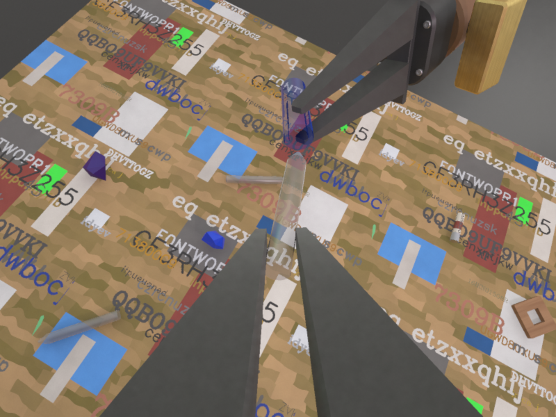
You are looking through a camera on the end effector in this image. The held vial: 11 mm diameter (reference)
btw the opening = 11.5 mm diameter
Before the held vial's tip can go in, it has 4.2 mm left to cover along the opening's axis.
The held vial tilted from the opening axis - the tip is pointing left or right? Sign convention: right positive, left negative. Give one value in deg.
8.6
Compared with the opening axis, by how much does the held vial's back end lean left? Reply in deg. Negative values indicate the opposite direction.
8.6
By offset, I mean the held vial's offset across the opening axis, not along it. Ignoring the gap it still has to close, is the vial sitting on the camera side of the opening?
No
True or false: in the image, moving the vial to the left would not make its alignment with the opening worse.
False
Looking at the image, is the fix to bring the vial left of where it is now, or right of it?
The fix is to bring it right.
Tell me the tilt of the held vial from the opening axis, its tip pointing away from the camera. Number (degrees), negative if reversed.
4.9
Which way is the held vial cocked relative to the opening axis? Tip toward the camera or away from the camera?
Away
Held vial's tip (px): [298, 153]
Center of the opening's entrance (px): [298, 137]
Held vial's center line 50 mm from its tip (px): [287, 211]
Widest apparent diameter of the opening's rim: 20 px
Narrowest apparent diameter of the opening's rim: 17 px
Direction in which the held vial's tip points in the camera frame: [0.15, -0.67, 0.73]
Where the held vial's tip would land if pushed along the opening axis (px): [297, 149]
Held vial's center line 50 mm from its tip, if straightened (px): [304, 216]
